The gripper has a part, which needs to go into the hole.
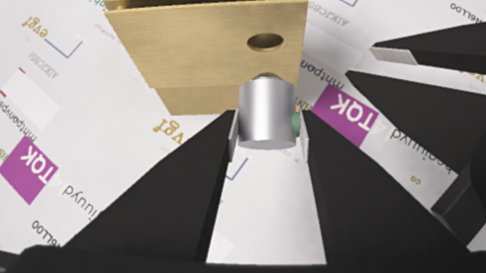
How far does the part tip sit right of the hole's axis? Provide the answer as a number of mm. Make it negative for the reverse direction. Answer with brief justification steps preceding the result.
Leading end at (267, 75), hole at (265, 42)
Gap along the axis ≈ 16.4 mm
Pushed straight in, it lands at (265, 42)
Its miss has a component of 0.0 px left
Scale that way ≈ 2.22 px/mm
Offset = 0.0 / 2.22 = 0.0 mm
So: 0.0

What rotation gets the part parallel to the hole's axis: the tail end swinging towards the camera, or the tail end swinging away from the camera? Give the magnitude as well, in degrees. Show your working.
If it were straight, the part would be seen about 65° from end-on
It's seen about 70° from end-on
Its tail end leans 70 - 65 = 5° away from the camera, so its leading end points towards the camera
So: towards, 5°

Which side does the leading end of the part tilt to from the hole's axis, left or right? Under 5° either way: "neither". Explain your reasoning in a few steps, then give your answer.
Leading end at (267, 75)
30 mm back along its center line: (267, 144)
If it were straight, that would be at (270, 142)
The difference has a component of 3.8 px left
At about 2.46 px/mm, that's 3.8 / 2.46 = 1.5 mm
Its tail end leans asin(1.5 / 30) = 3° that way, so its leading end points right
So: neither
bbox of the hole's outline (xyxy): [247, 33, 283, 51]
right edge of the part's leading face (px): (277, 75)
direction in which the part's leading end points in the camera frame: [0.03, -0.93, 0.36]
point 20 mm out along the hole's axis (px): (267, 83)
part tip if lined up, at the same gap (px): (267, 75)
